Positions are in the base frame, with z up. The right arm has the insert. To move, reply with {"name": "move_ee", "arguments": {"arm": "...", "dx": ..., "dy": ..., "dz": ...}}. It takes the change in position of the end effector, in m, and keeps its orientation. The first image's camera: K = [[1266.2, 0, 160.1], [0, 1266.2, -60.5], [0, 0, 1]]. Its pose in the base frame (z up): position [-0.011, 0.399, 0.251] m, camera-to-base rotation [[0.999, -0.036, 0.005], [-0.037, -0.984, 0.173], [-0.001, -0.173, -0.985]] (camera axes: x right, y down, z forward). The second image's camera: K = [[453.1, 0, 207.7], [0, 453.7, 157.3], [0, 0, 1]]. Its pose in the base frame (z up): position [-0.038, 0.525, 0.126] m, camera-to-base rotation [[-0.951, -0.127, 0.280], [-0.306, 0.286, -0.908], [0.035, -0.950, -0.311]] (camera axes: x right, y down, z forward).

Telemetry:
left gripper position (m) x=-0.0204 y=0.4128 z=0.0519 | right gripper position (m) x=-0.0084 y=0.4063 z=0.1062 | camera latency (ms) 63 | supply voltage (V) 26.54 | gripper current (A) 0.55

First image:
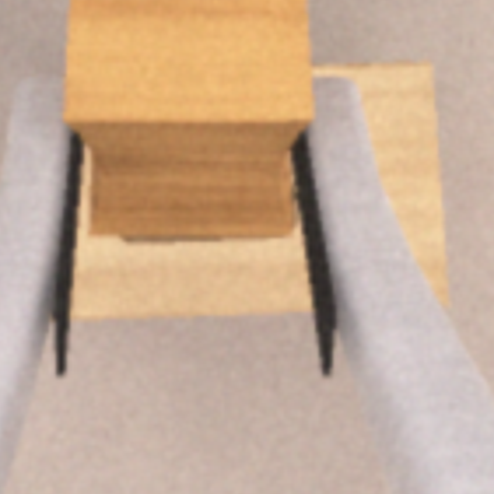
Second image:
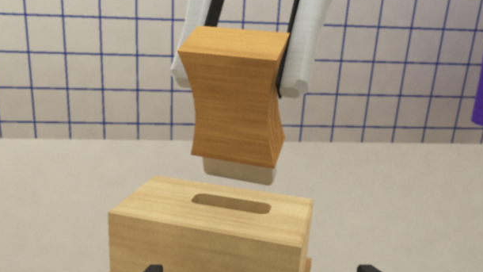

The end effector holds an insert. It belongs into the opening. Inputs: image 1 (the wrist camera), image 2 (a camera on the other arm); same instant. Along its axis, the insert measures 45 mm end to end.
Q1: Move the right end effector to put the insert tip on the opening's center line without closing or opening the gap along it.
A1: {"name": "move_ee", "arguments": {"arm": "right", "dx": 0.0023, "dy": 0.0000, "dz": 0.0000}}
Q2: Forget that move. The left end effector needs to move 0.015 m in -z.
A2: {"name": "move_ee", "arguments": {"arm": "left", "dx": 0.0000, "dy": 0.0000, "dz": -0.0150}}
